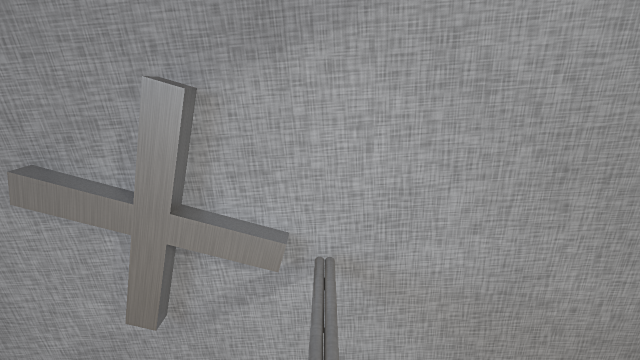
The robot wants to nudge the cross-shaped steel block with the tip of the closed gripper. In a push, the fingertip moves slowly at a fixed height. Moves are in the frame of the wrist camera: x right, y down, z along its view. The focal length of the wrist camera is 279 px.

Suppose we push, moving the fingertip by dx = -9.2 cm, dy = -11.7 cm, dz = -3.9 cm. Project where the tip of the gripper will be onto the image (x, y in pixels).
[125, 34]

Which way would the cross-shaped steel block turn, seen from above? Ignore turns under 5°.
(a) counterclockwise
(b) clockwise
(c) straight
a
